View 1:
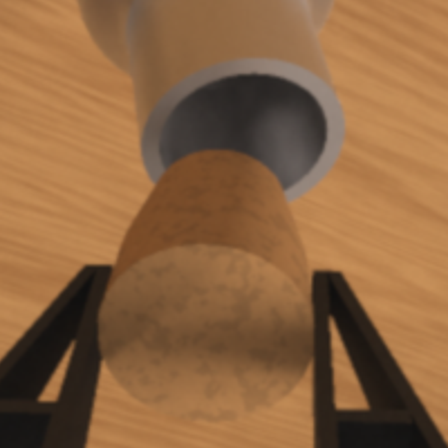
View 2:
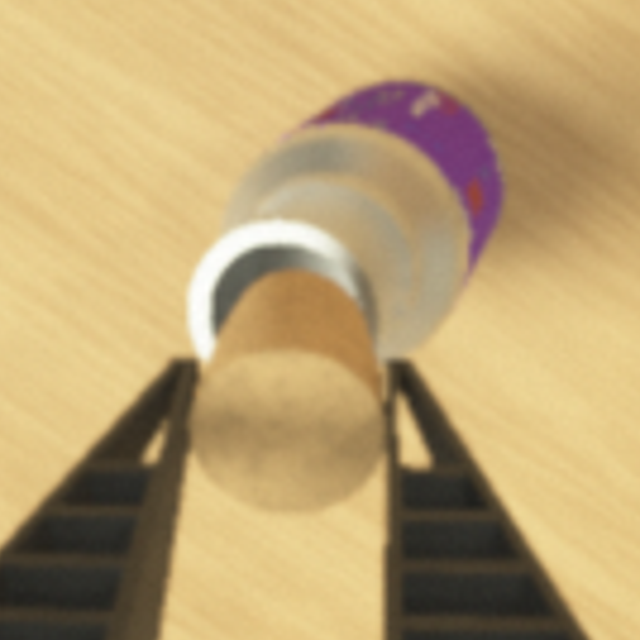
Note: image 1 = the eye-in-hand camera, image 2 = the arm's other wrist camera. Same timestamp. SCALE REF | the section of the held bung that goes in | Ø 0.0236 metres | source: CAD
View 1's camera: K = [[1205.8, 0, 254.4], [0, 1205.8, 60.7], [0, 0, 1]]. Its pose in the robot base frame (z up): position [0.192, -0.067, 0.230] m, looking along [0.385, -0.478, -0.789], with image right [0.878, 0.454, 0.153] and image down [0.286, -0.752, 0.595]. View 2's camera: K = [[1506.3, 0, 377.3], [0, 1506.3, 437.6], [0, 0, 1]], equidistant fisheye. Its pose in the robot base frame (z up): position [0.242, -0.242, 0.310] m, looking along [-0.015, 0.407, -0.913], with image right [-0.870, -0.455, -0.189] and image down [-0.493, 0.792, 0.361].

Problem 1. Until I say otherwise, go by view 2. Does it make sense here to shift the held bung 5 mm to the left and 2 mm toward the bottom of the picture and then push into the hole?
No. Swing the held bung's tail end 10 deg to the left and 12 deg toward the top of the picture, pivoting on its leading end. Then make that move, and slide it straight in.

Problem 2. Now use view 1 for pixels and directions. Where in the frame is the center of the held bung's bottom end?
(219, 209)

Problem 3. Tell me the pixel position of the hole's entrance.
(244, 141)

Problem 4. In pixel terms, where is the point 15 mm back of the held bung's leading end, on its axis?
(212, 273)

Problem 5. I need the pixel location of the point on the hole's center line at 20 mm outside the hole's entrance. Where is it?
(266, 241)

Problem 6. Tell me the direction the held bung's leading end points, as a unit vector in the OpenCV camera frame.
[0.03, -0.42, 0.91]

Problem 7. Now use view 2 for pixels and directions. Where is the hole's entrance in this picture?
(283, 318)

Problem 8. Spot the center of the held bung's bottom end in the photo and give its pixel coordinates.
(298, 327)

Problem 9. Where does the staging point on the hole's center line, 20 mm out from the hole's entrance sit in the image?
(247, 360)

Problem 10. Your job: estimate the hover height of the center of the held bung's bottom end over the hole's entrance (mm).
11

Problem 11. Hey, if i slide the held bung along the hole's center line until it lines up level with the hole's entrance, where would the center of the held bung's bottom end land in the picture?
(316, 305)

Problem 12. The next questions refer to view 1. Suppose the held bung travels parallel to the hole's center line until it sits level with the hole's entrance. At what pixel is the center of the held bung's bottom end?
(209, 156)
